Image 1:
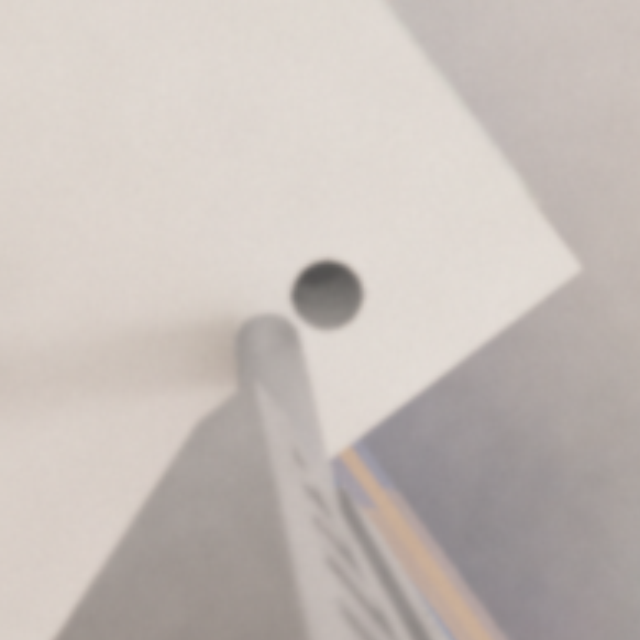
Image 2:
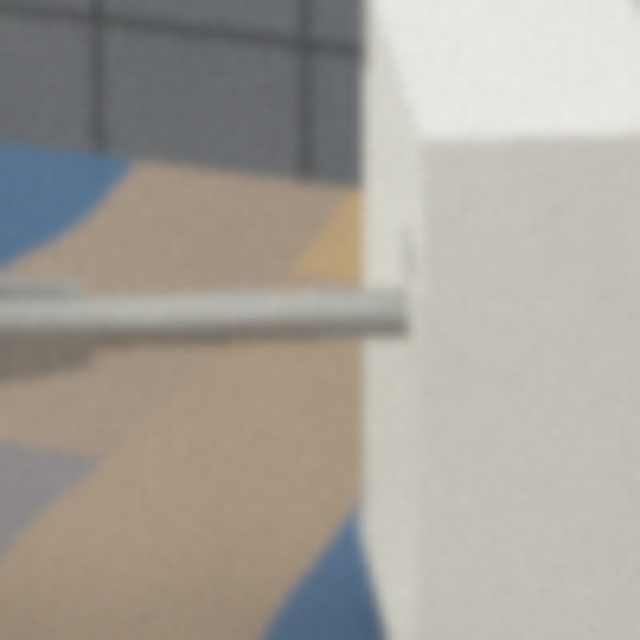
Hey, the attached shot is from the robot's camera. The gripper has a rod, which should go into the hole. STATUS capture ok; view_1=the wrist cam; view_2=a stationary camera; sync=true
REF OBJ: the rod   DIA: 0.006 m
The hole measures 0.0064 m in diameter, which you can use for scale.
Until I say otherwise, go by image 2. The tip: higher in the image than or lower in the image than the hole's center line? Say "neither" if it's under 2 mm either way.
lower
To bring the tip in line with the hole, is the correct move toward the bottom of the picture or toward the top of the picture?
up
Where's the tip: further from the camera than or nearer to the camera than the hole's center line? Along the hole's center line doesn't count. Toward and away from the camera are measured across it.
further
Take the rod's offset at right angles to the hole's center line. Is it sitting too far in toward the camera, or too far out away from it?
Too far out away from it
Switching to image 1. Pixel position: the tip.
(268,346)
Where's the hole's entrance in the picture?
(327,295)
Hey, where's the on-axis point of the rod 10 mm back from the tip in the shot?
(273,375)
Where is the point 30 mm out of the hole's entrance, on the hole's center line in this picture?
(354,384)
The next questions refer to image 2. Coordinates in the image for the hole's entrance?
(408,256)
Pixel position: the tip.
(406,312)
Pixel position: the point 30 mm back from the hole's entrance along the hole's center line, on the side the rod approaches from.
(150,264)
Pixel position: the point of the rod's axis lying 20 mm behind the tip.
(235,317)
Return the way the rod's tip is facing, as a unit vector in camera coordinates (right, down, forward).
[0.99, -0.05, 0.12]
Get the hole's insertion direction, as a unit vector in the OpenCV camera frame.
[0.99, -0.05, 0.12]
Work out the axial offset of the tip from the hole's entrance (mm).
0.1
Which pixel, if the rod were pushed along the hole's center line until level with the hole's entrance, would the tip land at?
(408,312)
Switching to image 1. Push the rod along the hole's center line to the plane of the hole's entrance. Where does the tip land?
(268,345)
